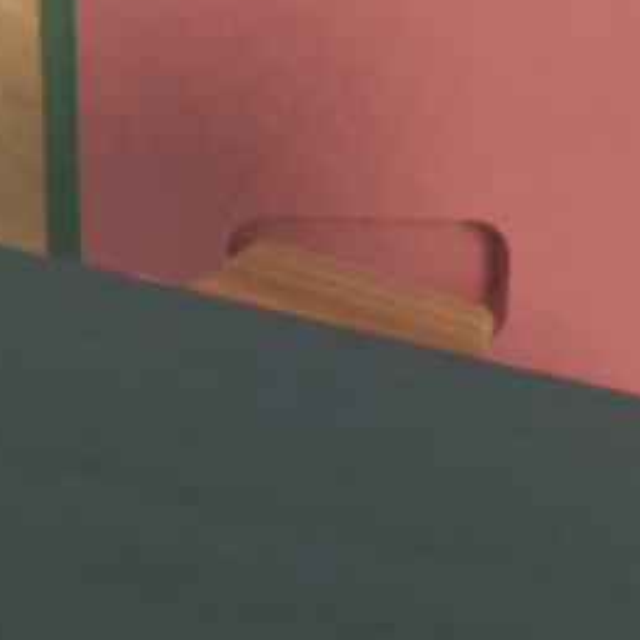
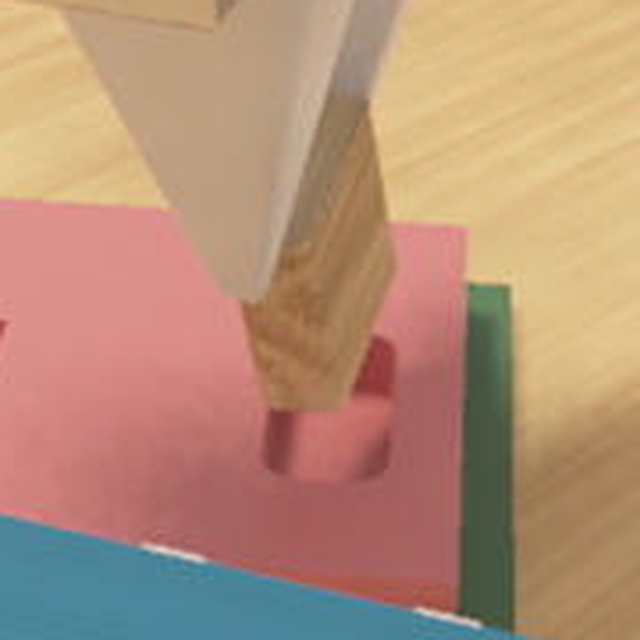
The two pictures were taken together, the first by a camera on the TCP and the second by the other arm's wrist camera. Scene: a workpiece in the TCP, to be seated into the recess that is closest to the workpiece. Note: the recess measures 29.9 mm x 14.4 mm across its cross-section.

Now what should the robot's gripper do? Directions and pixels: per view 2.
Swing the workpiece's rear end 10° right and 11° away from the camera, pivoting on its leading end. Twist it 13° counterclockwise, as seen from its rear end. Then push it straight in.
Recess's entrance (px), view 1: (368, 282)
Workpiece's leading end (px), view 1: (360, 318)
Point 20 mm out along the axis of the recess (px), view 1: (371, 363)
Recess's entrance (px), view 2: (331, 401)
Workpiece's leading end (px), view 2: (331, 331)
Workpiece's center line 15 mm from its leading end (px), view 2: (311, 231)
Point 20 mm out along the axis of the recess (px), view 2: (336, 252)
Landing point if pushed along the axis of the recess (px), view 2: (329, 405)
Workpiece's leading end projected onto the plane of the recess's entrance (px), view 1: (359, 280)
